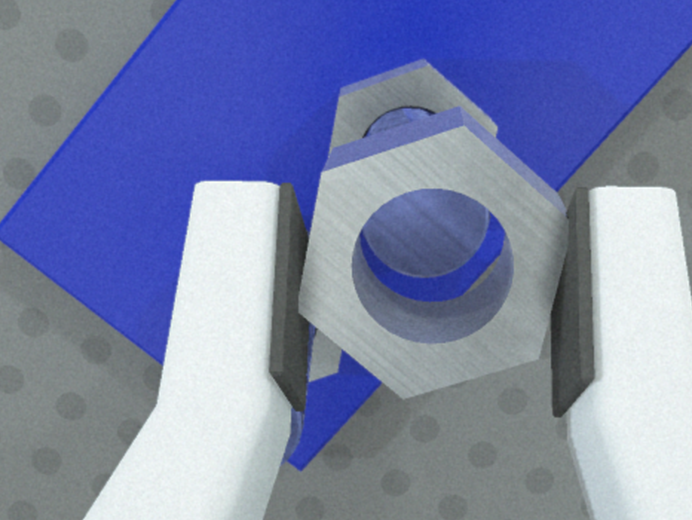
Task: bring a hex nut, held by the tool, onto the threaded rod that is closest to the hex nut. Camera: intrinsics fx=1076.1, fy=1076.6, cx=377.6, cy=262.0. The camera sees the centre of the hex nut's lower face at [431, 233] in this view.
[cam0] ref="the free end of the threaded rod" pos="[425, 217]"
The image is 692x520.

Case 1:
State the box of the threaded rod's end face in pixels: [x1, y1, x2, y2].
[365, 158, 485, 275]

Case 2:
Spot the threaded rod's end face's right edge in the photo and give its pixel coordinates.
[485, 217]

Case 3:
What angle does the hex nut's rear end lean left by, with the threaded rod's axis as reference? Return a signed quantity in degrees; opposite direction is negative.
3.4

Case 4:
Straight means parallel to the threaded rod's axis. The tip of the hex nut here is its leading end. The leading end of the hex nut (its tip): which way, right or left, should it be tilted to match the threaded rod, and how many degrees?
Left, 3.4°

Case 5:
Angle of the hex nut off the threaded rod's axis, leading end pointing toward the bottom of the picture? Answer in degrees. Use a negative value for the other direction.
-1.4

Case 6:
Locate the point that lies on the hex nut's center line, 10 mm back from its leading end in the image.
[432, 257]

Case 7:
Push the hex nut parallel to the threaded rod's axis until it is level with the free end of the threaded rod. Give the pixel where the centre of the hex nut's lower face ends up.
[427, 217]

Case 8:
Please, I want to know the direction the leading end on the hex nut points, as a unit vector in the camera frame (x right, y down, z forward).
[0.04, -0.28, 0.96]

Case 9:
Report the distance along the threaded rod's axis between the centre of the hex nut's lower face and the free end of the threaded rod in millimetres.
Hard to tell from nearly end-on: probably 0 to 11 mm. A side view would settle it.

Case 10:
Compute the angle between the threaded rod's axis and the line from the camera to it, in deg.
13.2
